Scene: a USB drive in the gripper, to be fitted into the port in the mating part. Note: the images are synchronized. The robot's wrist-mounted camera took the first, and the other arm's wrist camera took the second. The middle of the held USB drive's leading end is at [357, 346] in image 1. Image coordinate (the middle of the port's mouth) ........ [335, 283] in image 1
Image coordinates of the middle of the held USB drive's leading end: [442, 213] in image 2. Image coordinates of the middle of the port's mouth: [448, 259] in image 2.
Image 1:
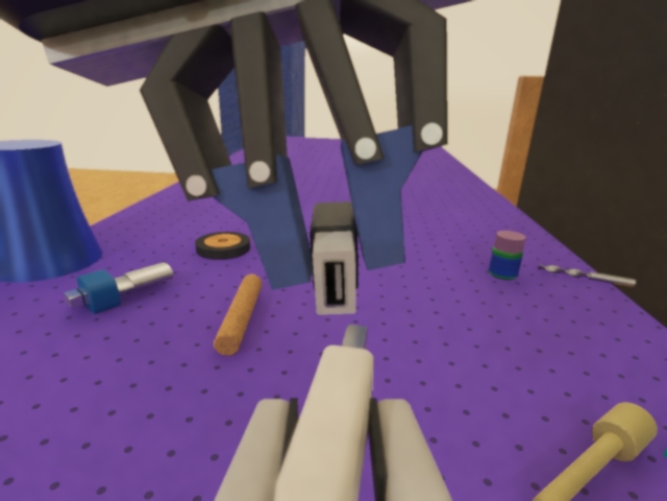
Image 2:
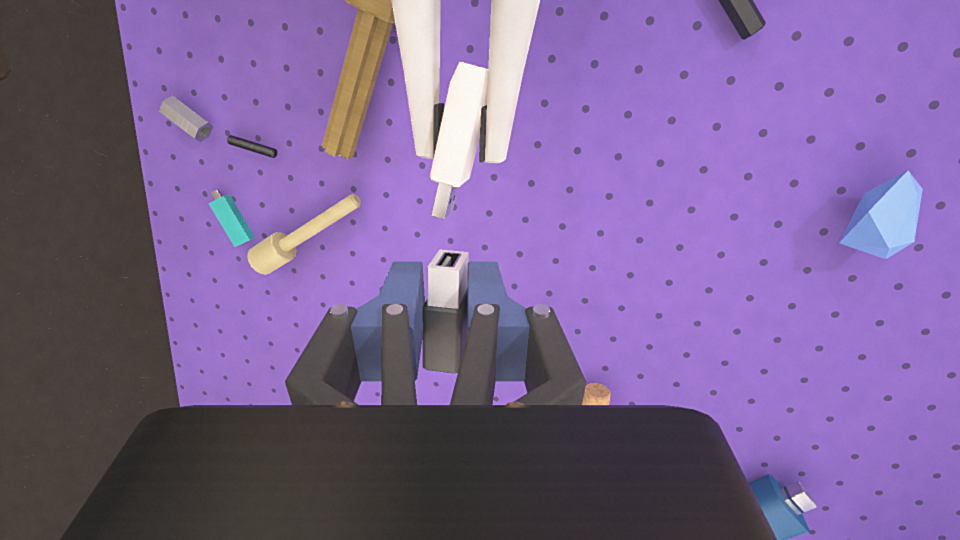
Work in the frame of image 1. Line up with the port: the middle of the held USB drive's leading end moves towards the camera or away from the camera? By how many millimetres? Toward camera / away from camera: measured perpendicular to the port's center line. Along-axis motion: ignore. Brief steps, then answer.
Image 1: tip at [357, 346], port at [335, 283]
Image 2: tip at [442, 213], port at [448, 259]
Let g be the gap along the axis, d the offset away from image 1's camera, and s the offset to the right in image 1
s ≈ 4.5 mm
In image 1 it looks 14.4 mm out along the axis: 0.47 g + 0.88 d - 0.04 s = 14.4
In image 2 it looks 15.3 mm out along the axis: 0.94 g + 0.34 d + 0.06 s = 15.3
Solving: g = 12.4 mm, d = 10.0 mm
Answer: 10.0 mm towards

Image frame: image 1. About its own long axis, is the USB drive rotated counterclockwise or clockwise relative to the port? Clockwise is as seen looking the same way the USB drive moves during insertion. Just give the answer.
clockwise

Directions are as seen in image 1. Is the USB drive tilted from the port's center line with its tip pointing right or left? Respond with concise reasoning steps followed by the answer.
Tip at [357, 346]
30 mm back along its center line: [329, 459]
If it were straight, that would be at [367, 461]
The difference has a component of 37.4 px left
At about 6.13 px/mm, that's 37.4 / 6.13 = 6.1 mm
Its rear end leans asin(6.1 / 30) = 12° that way, so its tip points right
Answer: right
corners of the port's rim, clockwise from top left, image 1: [324, 261], [344, 261], [345, 304], [326, 305]
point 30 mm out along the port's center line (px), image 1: [335, 363]
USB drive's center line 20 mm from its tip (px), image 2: [455, 154]
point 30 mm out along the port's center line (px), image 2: [451, 166]
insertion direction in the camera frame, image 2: [-0.04, 0.93, 0.37]
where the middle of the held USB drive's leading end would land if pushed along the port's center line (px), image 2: [441, 248]
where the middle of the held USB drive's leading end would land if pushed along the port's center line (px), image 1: [354, 316]
